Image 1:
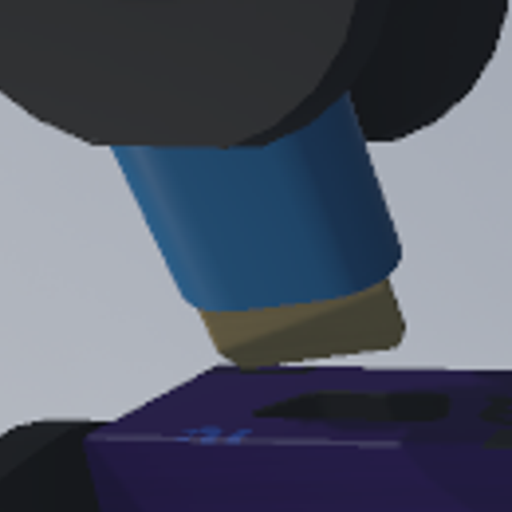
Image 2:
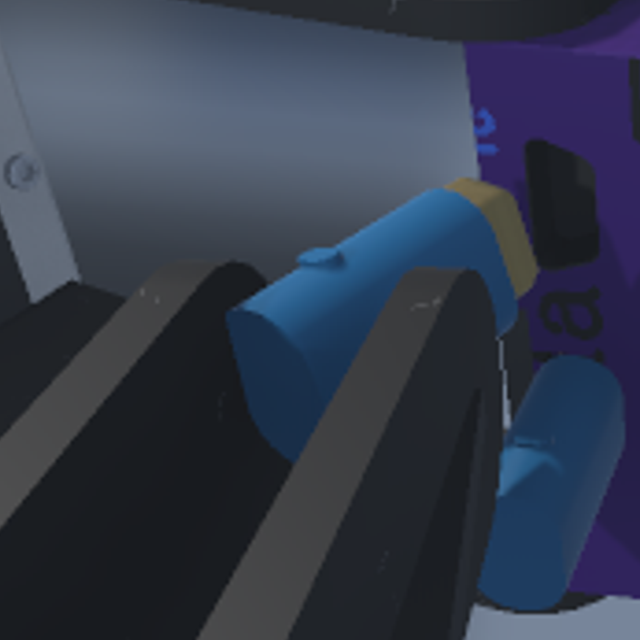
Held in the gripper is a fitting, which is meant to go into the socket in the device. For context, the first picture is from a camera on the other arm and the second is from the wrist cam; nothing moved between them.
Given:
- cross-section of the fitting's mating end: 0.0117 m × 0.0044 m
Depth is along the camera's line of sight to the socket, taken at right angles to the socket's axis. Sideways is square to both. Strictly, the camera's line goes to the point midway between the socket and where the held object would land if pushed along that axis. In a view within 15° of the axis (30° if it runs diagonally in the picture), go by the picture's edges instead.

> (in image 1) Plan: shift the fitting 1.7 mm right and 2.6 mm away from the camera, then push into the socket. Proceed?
Not yet. Swing the fitting's back end 9° right and 17° away from the camera, pivoting on its tip. Roll it 15° clockwise, as seen from its back end. Then make that move, and guide it straight in.
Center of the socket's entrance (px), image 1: [362, 405]
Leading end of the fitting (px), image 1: [323, 342]
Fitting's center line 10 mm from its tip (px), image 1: [270, 212]
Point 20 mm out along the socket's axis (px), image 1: [311, 115]
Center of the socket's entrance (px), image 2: [563, 209]
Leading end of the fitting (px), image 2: [509, 233]
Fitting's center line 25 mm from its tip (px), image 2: [294, 381]
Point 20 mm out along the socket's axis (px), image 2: [488, 334]
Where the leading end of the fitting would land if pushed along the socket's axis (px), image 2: [528, 202]
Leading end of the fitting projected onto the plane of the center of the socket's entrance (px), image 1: [337, 419]
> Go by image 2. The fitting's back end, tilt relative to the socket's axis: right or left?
Left
